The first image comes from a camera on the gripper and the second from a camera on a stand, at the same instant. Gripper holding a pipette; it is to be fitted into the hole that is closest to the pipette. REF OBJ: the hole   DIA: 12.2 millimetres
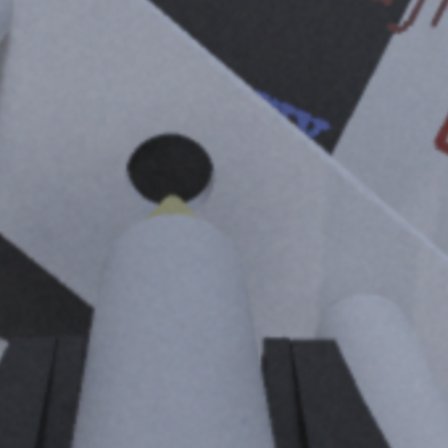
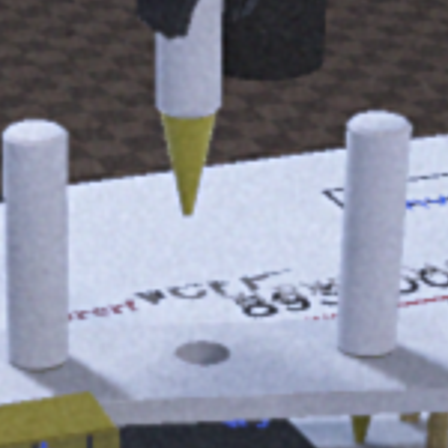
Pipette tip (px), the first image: (172, 206)
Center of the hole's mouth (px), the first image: (169, 176)
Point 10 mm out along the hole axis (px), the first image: (169, 198)
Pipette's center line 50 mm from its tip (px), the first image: (173, 412)
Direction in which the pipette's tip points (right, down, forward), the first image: [-0.03, -0.19, 0.98]
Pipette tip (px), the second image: (187, 215)
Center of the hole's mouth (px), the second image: (203, 353)
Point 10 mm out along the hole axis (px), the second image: (204, 310)
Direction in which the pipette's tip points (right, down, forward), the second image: [0.00, 0.89, 0.45]
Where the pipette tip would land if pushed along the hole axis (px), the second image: (184, 344)
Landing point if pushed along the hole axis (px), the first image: (172, 136)
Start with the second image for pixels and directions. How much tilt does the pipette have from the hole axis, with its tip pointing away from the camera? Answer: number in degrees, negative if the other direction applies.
-1
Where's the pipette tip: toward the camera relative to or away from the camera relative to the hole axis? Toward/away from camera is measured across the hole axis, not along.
Away
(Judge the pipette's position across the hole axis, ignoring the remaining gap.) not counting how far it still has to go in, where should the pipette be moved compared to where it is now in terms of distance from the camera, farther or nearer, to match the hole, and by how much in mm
nearer, 3.9 mm
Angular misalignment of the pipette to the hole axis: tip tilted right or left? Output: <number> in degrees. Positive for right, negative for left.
1
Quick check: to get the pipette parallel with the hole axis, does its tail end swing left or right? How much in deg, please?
Right, 1°
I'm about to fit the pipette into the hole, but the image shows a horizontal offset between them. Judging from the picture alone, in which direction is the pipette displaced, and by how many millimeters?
Left, 4.0 mm.
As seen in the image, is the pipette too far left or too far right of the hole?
Too far left
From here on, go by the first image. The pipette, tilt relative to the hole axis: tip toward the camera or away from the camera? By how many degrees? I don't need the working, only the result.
Away, 1°
